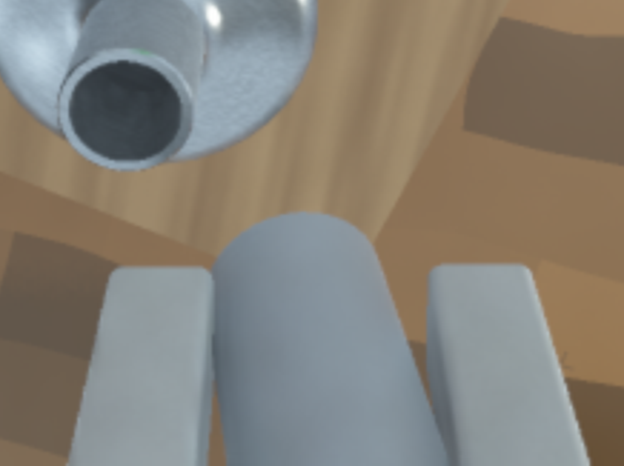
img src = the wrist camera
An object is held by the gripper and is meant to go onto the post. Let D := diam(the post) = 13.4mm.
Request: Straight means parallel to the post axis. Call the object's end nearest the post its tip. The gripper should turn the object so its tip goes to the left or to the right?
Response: So the tip goes to the right.
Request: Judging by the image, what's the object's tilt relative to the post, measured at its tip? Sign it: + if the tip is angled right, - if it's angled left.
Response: -10°
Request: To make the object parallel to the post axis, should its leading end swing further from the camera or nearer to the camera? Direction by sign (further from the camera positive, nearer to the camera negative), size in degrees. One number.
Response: 1
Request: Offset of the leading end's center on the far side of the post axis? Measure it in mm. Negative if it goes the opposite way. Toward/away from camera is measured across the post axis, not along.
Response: 11
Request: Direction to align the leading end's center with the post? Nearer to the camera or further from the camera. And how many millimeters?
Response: 11 mm nearer
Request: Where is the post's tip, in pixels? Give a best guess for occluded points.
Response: (125, 111)
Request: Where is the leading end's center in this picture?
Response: (293, 285)
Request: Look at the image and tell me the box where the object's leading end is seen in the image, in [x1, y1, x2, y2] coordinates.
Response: [204, 210, 379, 357]
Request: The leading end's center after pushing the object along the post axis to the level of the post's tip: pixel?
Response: (292, 232)
